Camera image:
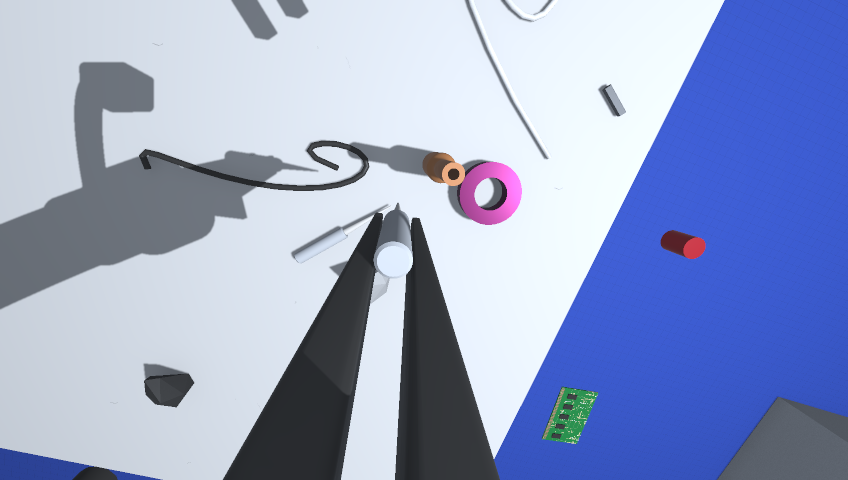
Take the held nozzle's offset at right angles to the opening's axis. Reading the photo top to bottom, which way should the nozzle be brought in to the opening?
Toward the top
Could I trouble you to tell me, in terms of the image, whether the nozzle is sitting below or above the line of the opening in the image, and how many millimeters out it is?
Below, 16.6 mm
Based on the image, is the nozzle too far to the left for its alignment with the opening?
Yes
